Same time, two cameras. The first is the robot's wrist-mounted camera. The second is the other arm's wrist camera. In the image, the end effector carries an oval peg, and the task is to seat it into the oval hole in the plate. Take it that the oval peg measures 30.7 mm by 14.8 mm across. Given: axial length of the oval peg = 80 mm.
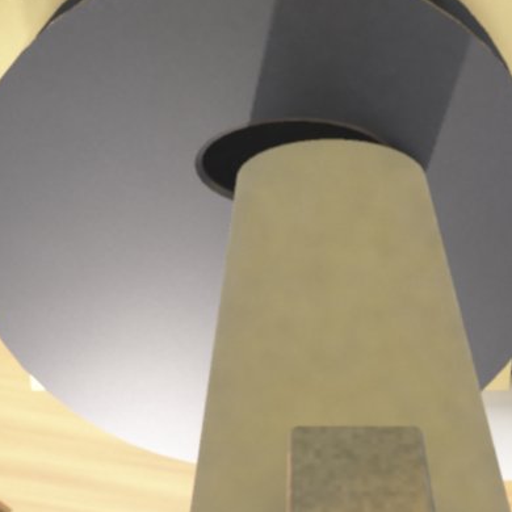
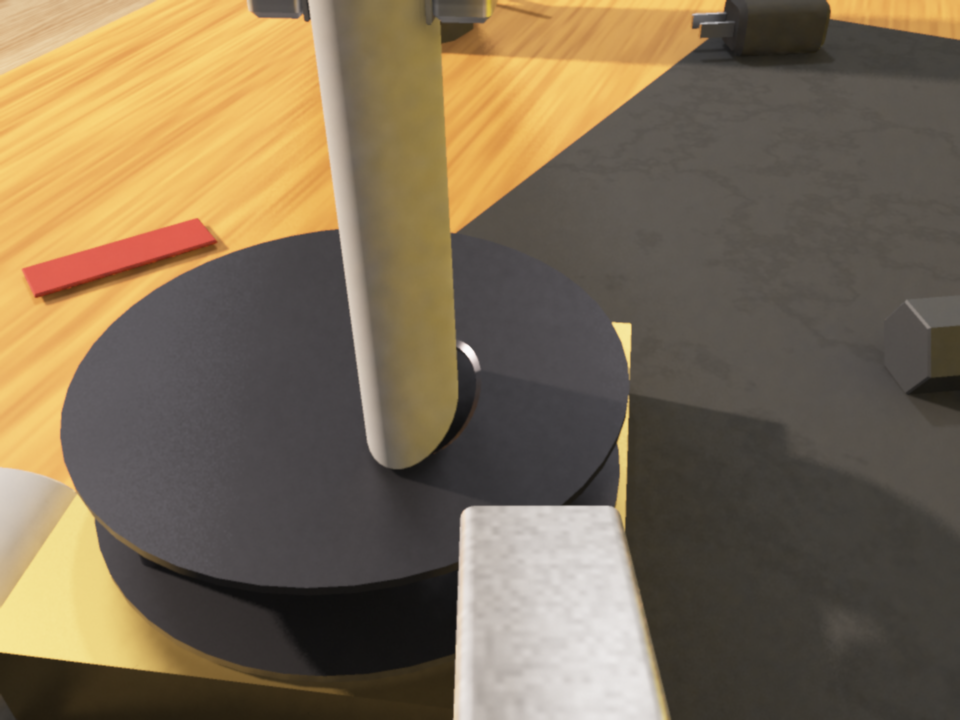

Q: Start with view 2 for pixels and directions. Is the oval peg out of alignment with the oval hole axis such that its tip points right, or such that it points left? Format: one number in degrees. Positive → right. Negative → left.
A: 0

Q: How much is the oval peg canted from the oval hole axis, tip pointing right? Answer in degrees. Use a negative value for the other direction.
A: 0
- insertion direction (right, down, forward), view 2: [0.02, 0.79, 0.61]
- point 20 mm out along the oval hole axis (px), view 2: [425, 299]

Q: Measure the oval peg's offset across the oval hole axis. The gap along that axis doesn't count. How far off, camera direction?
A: 5.1 mm too close to the camera.

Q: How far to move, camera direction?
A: 5.1 mm away from the camera.
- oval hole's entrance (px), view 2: [431, 392]
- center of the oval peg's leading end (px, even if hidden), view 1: [331, 176]
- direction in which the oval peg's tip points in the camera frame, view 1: [0.00, -0.41, 0.91]
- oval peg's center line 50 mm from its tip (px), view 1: [343, 398]

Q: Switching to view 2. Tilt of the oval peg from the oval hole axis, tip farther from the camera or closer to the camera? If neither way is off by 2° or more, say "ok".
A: ok
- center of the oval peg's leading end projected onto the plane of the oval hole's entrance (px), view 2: [413, 412]
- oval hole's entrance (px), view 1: [296, 165]
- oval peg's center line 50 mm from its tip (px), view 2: [389, 142]
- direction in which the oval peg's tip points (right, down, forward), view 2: [0.02, 0.79, 0.61]

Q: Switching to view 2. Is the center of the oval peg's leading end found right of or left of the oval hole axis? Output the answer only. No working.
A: left
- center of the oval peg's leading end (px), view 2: [413, 411]
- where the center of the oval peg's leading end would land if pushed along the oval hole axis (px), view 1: [330, 176]

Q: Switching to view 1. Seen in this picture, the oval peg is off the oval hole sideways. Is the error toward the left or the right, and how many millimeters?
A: Toward the right, 5.7 mm

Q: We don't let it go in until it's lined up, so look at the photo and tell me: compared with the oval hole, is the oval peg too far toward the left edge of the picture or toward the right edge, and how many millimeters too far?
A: Toward the right edge, 5.7 mm
